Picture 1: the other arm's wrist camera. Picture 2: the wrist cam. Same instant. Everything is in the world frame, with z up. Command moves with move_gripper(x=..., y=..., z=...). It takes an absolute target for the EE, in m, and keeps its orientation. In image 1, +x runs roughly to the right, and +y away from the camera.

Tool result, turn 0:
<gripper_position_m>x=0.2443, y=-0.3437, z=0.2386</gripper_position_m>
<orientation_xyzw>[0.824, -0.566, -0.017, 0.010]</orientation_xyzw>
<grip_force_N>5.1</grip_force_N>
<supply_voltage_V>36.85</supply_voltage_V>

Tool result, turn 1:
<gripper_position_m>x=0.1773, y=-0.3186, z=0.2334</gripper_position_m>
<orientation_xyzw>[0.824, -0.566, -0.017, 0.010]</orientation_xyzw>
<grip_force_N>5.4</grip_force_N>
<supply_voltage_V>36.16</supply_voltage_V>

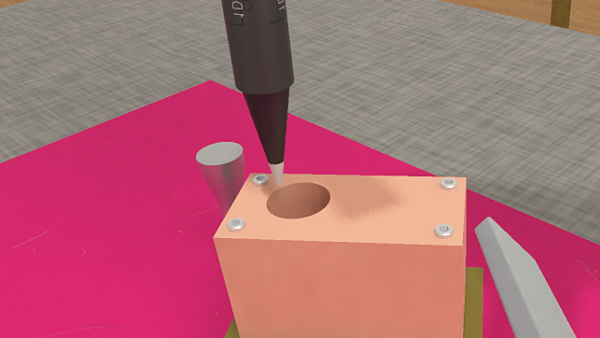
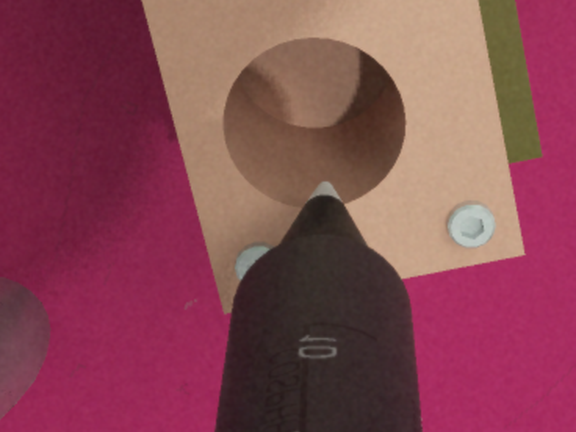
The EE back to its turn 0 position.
move_gripper(x=0.2443, y=-0.3437, z=0.2386)

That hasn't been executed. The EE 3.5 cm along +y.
move_gripper(x=0.1773, y=-0.2836, z=0.2334)
